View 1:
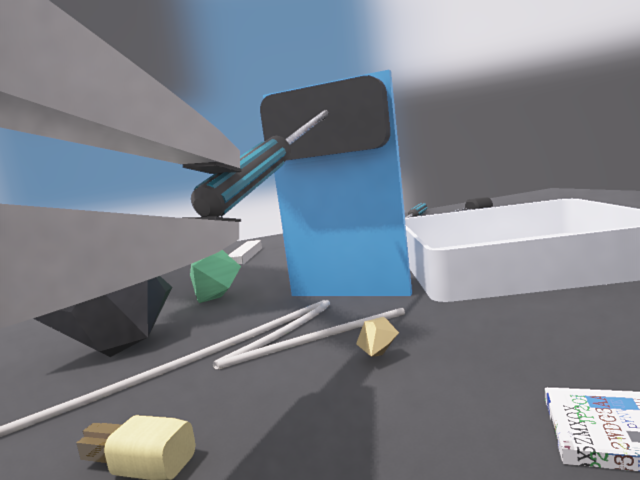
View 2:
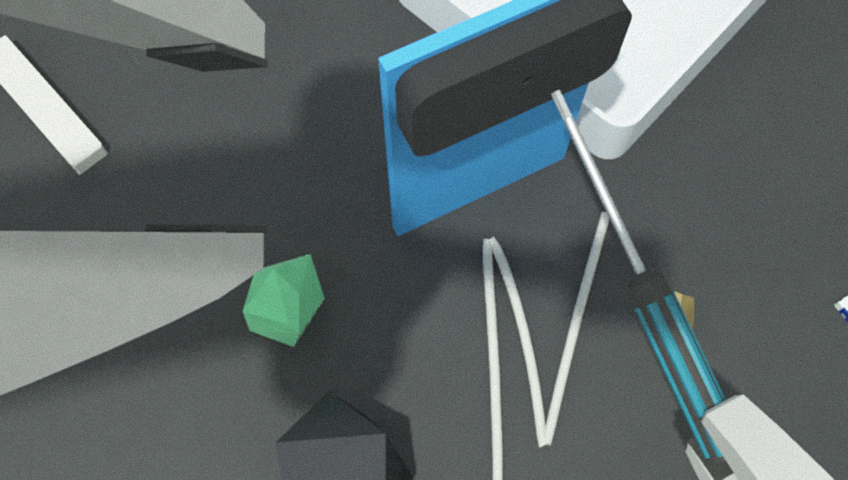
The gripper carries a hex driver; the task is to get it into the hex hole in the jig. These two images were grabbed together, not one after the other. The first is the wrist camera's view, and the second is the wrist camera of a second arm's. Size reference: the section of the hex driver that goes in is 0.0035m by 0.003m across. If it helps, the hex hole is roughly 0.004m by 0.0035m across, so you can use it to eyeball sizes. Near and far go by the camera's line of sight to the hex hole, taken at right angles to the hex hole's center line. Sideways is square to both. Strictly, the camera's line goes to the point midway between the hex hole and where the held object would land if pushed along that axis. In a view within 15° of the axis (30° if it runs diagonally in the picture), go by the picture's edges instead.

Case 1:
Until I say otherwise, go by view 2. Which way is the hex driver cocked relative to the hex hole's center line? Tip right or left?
Right
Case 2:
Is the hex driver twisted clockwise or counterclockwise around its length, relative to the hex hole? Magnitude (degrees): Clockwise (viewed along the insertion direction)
Unclear from this view: somewhere between 18 deg clockwise and 24 deg counterclockwise. I'd look again from closer, or from another side.
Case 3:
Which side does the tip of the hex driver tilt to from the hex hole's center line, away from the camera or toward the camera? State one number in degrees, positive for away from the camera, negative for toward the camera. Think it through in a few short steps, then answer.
If it were straight, the hex driver would be seen about 68° from end-on
It's seen about 83° from end-on
Its back end leans 83 - 68 = 15° away from the camera, so its tip points toward the camera
=> -15
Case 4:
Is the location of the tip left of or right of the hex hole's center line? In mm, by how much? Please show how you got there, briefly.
Tip at (555, 91), hex hole at (527, 80)
Gap along the axis ≈ 8.5 mm
Pushed straight in, it lands at (542, 71)
Its miss has a component of 18.1 px right
Scale that way ≈ 3.02 px/mm
Offset = 18.1 / 3.02 = 6.0 mm
=> Right, 6.0 mm
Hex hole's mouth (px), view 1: (322, 116)
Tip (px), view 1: (326, 112)
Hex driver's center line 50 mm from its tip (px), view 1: (294, 137)
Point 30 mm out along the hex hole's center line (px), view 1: (302, 114)
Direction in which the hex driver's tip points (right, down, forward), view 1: [0.34, -0.48, 0.81]
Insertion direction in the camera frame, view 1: [0.37, -0.21, 0.90]
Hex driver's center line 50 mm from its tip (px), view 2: (619, 227)
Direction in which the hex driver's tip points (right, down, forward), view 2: [-0.42, -0.91, 0.04]
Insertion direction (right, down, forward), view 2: [-0.45, -0.83, 0.31]
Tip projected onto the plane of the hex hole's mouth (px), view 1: (331, 113)
